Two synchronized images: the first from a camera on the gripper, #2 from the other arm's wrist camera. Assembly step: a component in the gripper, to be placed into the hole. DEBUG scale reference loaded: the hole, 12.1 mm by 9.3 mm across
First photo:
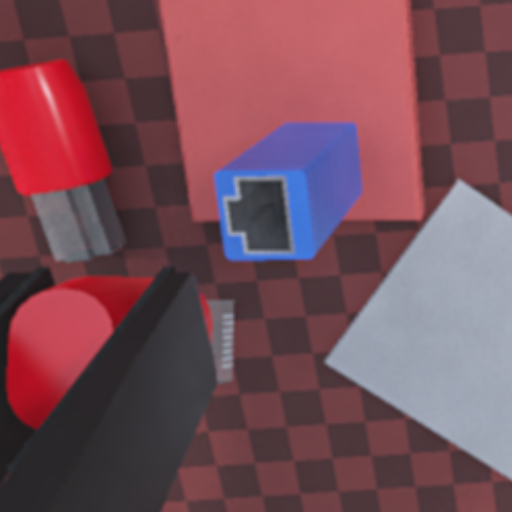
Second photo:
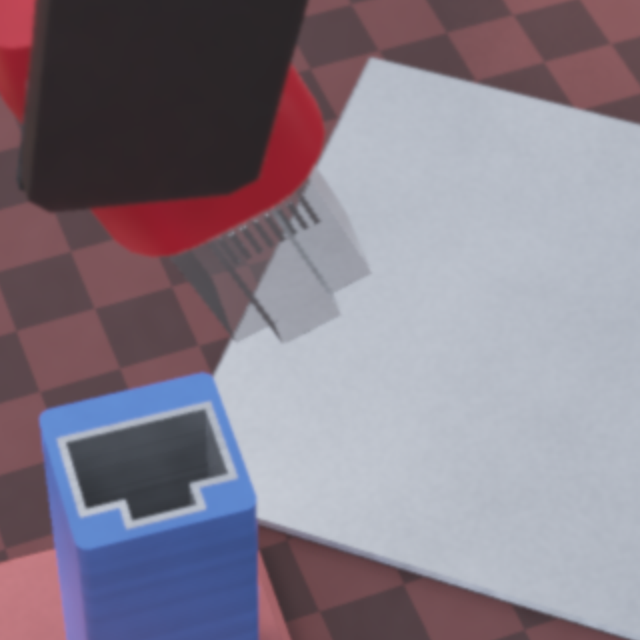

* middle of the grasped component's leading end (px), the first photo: (210, 339)
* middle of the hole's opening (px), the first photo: (264, 215)
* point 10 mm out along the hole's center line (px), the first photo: (243, 236)
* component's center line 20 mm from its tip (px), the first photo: (145, 348)
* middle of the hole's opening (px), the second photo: (146, 458)
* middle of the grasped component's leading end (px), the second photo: (292, 277)
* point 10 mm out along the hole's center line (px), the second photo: (141, 382)
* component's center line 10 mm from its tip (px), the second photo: (241, 206)
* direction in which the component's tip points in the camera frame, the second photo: [0.39, 0.57, 0.73]
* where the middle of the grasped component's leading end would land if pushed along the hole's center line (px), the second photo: (292, 446)
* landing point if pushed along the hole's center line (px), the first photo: (259, 283)
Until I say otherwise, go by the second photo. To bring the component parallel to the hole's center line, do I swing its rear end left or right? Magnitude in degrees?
22° right
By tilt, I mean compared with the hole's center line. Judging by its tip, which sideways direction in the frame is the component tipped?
Right
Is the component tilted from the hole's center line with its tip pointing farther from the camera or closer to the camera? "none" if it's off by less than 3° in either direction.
farther
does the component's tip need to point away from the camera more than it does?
no
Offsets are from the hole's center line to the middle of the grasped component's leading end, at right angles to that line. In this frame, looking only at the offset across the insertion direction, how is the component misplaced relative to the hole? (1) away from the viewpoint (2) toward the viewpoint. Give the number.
1
